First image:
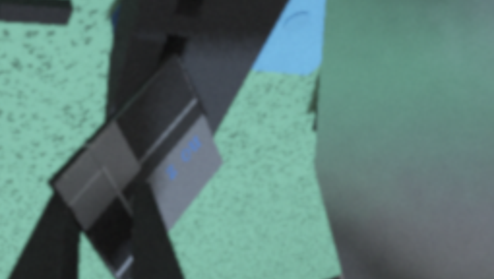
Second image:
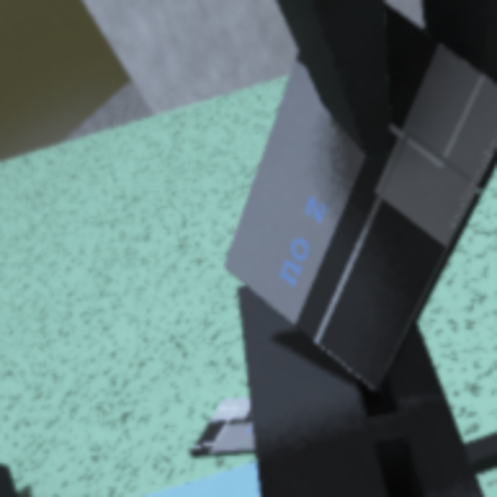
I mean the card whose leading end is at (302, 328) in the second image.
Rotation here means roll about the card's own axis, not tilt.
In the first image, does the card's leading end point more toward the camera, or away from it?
Away
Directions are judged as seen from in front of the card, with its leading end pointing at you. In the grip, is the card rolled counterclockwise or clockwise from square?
Clockwise
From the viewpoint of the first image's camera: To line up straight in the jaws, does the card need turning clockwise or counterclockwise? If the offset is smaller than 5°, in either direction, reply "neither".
Clockwise
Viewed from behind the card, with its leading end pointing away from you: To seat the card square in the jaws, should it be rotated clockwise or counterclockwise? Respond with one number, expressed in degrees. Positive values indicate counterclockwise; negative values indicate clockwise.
-27
